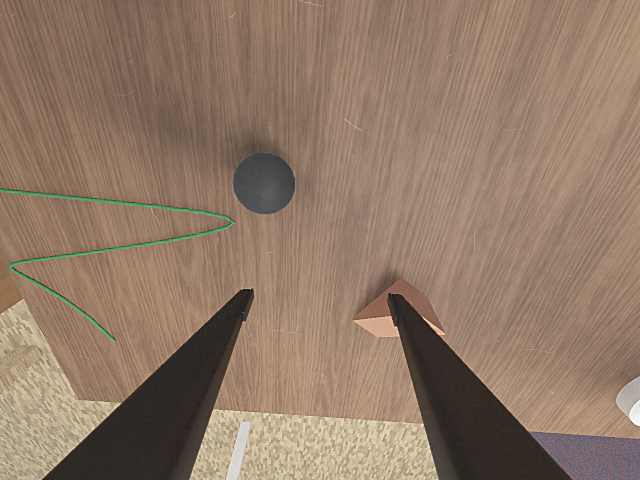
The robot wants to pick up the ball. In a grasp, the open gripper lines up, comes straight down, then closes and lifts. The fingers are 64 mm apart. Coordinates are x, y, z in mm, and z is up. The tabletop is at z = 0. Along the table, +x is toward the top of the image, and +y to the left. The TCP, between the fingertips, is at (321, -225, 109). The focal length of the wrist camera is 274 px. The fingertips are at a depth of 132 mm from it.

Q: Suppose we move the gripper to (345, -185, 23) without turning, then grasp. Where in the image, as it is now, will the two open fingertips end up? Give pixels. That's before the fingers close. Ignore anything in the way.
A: (223, 189) and (312, 191)

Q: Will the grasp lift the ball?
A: Yes.
